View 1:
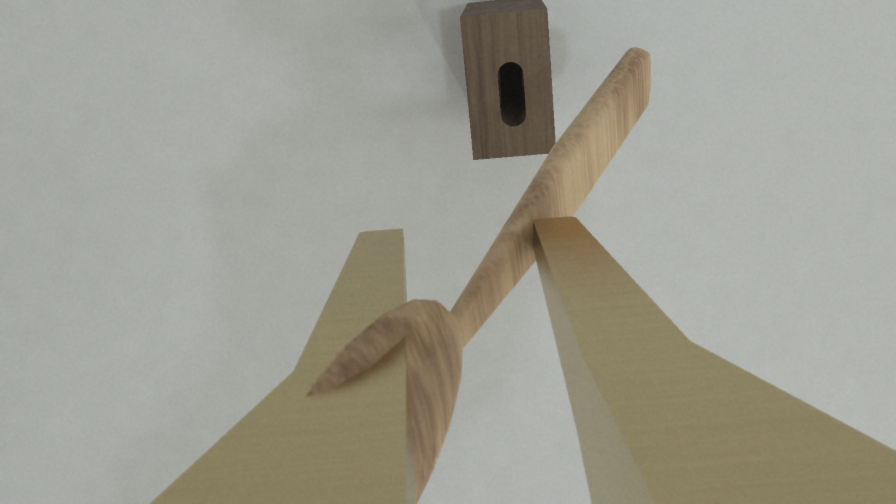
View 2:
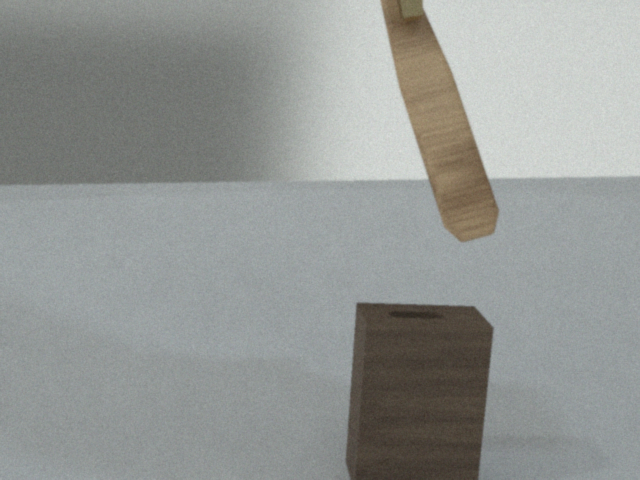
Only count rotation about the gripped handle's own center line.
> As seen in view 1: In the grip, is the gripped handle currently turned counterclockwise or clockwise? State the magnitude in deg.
counterclockwise, 7.9°

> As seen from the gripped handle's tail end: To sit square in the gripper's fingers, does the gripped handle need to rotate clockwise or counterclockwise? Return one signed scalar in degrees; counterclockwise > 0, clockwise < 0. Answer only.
-7.9

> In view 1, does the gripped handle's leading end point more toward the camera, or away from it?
away

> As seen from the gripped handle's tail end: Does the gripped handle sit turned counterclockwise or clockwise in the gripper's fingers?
counterclockwise
